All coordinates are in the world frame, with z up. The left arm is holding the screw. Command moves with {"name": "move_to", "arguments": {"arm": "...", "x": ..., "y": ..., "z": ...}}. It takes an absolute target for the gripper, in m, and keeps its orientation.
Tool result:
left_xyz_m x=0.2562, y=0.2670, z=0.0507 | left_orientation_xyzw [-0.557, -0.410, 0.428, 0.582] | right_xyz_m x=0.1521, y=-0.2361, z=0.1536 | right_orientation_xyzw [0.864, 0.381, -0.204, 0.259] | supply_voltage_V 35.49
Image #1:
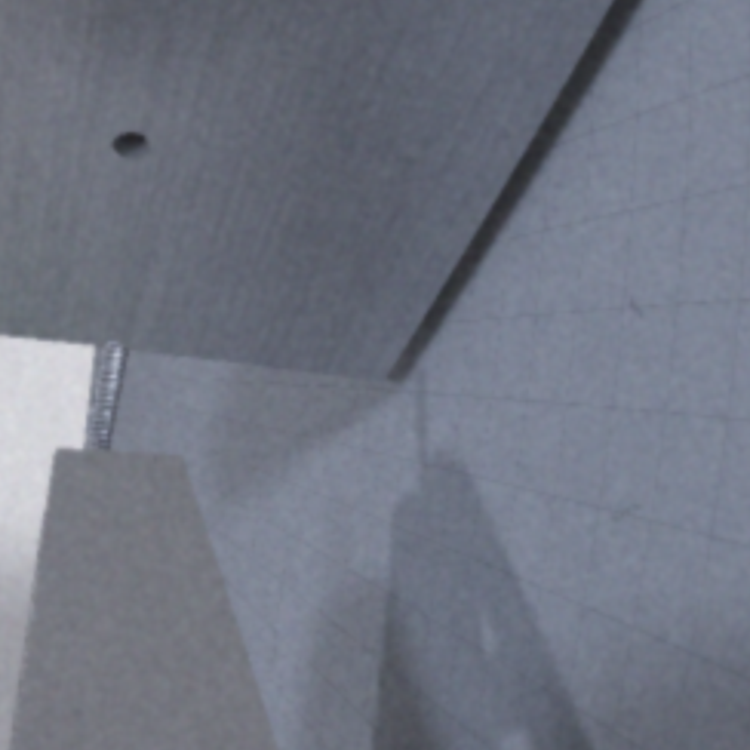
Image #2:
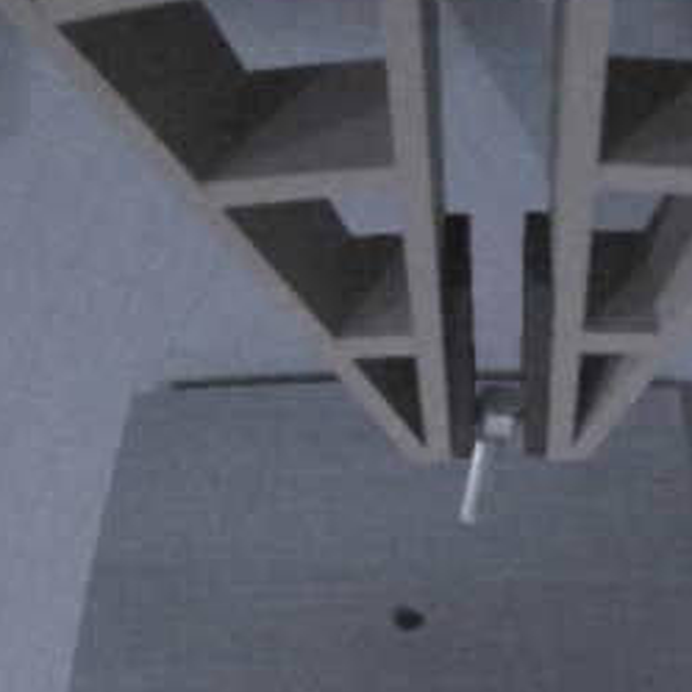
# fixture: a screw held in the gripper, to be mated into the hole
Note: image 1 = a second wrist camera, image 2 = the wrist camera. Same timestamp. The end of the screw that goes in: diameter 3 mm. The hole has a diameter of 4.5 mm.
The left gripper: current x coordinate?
0.2562
